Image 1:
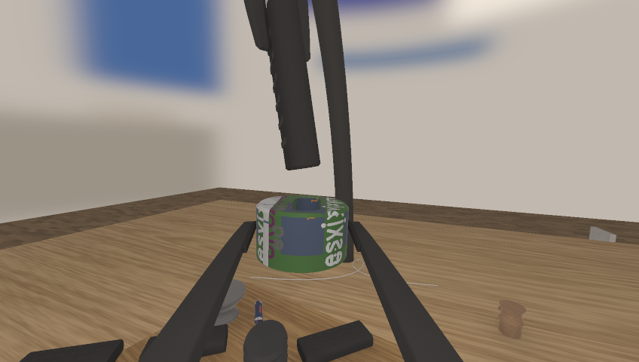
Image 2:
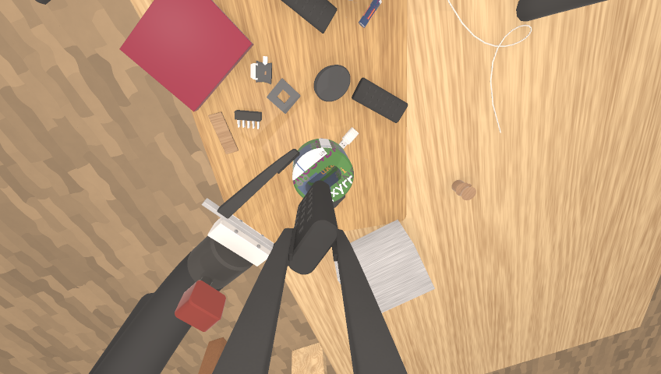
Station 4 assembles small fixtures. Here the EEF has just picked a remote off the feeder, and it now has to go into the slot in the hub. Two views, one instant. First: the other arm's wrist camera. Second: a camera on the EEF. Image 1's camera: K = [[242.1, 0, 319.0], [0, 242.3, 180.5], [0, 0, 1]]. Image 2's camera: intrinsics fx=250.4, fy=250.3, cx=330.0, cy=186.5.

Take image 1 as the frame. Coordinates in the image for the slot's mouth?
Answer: (306, 203)

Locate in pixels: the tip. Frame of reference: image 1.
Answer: (302, 168)

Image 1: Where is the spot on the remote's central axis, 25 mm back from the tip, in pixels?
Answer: (296, 128)

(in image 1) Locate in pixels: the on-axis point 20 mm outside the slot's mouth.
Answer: (307, 174)

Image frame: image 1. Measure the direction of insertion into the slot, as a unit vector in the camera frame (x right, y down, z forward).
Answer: [-0.04, 0.99, 0.12]

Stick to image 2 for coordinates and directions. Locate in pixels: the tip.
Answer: (313, 198)

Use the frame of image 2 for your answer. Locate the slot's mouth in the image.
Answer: (323, 181)

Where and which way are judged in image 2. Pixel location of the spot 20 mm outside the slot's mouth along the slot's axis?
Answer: (325, 190)

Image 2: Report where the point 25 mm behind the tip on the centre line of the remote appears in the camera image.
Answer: (313, 207)

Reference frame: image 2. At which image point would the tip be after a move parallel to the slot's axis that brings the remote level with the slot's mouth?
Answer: (312, 186)

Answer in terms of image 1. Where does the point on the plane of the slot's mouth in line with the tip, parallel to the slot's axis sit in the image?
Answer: (301, 207)

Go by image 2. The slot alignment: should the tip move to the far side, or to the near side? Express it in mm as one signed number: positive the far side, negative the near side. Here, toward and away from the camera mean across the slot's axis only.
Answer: -4

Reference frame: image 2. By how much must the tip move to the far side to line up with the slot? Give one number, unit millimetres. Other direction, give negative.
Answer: -4

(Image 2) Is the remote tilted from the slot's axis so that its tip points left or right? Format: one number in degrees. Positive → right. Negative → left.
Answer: 2.1

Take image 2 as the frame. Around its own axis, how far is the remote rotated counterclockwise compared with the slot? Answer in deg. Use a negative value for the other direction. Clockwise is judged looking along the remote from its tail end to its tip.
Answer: 15.9

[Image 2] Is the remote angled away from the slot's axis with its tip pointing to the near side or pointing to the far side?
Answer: far side

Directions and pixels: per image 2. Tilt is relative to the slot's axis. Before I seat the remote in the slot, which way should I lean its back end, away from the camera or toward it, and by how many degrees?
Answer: Away from the camera, by 10.6 degrees.

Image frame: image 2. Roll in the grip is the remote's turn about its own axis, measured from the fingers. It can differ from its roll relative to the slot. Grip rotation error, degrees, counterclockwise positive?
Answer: -31.6°

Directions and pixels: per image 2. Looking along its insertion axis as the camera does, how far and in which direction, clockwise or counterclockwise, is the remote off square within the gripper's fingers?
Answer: It's 31.6° clockwise off square in the fingers.

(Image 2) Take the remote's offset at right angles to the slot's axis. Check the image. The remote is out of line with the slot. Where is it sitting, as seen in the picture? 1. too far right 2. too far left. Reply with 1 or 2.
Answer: 2

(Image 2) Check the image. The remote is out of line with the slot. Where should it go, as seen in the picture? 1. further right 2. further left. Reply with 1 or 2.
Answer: 1
